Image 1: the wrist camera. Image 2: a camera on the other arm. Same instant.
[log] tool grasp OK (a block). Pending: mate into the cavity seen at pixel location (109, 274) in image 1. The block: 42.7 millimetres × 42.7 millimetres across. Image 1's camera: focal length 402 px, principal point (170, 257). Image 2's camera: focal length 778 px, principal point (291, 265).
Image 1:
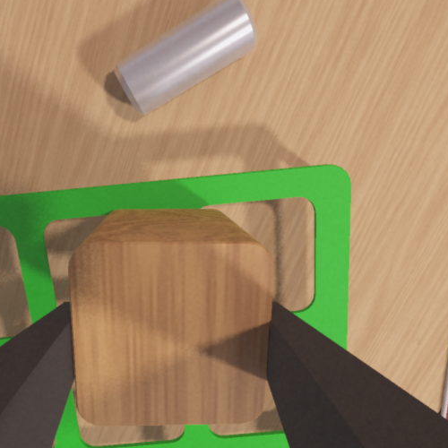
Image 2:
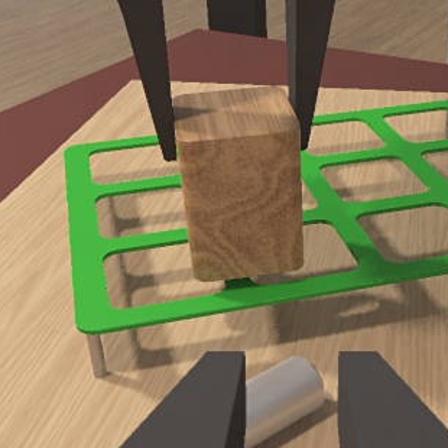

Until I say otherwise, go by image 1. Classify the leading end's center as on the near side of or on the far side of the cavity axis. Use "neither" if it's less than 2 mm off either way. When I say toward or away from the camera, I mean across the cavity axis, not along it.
near side
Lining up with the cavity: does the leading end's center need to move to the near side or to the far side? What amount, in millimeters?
far side, 9.0 mm
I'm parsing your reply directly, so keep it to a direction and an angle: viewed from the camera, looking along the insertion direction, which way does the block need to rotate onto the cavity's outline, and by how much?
counterclockwise 5.4°
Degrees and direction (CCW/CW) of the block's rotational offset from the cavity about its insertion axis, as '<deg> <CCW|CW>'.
5.4 CW
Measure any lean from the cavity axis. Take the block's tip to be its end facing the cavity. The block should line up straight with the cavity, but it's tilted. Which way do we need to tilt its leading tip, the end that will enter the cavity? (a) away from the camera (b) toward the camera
b
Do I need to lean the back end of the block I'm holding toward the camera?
No.
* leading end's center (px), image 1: (166, 269)
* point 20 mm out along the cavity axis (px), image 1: (101, 293)
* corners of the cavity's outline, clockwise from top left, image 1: (39, 221), (163, 209), (174, 323), (60, 334)
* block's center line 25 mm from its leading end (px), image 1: (168, 291)
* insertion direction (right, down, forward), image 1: [-0.01, -0.27, 0.96]
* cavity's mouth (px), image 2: (294, 249)
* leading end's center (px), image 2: (243, 247)
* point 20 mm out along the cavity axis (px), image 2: (294, 206)
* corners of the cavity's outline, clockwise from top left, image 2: (230, 232), (329, 217), (364, 268), (254, 287)
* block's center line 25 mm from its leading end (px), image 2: (239, 192)
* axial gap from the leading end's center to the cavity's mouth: 6.2 mm
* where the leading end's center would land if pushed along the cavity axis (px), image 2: (244, 260)
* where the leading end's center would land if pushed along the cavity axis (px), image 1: (166, 264)
